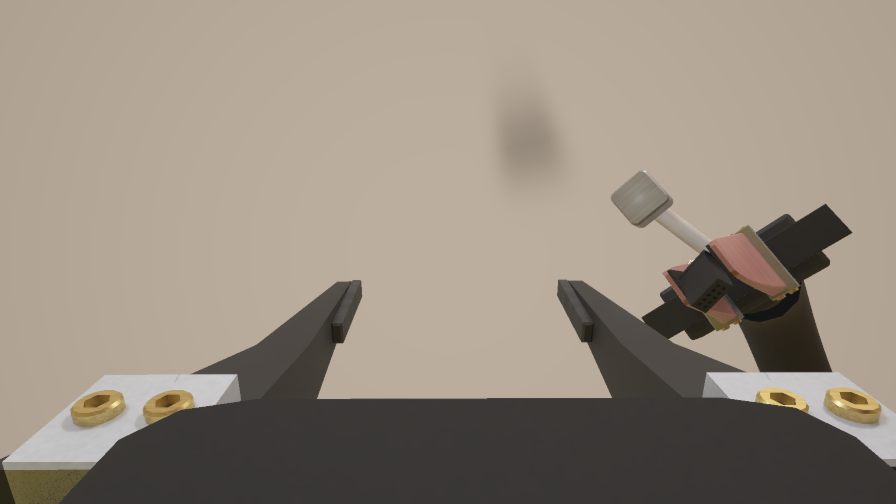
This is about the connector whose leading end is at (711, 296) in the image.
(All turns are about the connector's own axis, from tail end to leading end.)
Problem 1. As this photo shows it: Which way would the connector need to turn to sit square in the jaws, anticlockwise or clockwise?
clockwise
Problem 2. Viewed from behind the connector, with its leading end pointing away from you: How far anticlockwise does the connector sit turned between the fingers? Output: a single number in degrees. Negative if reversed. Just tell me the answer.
-18
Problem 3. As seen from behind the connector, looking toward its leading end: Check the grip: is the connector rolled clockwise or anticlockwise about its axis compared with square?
clockwise
